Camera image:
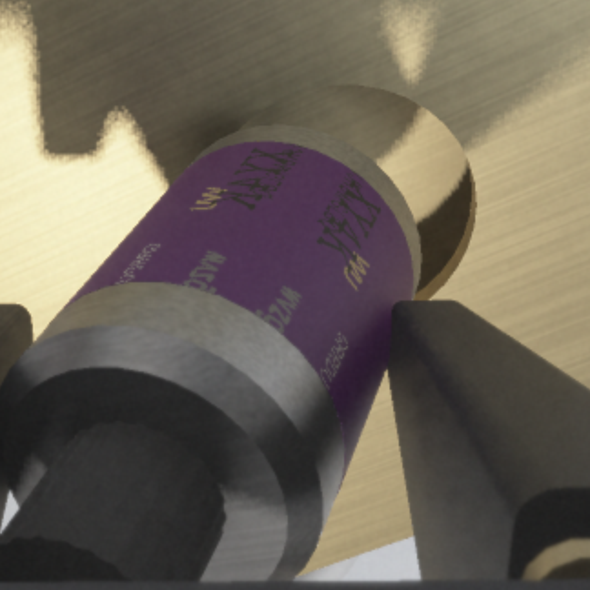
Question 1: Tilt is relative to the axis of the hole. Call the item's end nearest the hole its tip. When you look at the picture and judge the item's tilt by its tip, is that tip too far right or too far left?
The tip is too far right.
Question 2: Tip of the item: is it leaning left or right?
Right.
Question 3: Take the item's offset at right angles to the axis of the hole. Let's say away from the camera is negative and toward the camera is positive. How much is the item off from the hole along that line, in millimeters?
+2.4 mm
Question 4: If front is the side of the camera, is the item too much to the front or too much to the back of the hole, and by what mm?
Too much to the front, 2.4 mm.
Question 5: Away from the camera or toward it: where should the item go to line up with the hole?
Away from it
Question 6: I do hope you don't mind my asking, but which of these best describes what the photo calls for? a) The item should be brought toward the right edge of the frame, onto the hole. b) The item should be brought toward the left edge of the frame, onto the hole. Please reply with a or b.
a
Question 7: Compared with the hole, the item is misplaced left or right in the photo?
Left
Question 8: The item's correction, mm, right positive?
4.6 mm
